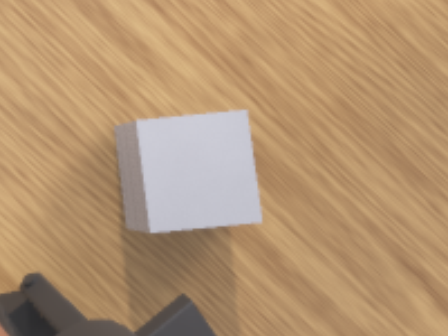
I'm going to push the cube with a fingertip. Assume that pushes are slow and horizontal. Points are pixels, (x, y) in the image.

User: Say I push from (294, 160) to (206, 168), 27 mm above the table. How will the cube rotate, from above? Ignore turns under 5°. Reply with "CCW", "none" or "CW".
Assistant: none
